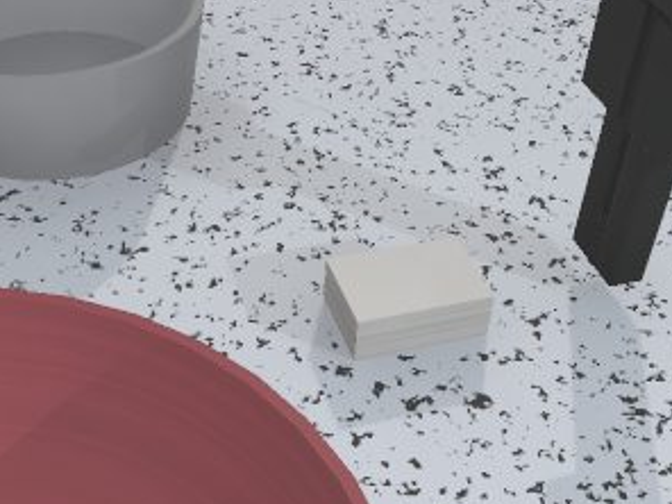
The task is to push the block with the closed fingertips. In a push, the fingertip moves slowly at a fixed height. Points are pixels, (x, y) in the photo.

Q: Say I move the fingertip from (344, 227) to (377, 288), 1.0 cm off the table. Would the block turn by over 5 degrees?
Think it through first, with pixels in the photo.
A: In the photo, it goes mostly down.
The center of mass is at (406, 297). Projected to the push's height, it's at (407, 292).
The push's line passes left of the center of mass.
Pushing down, left of the center of mass, turns it counterclockwise.
Answer: Yes
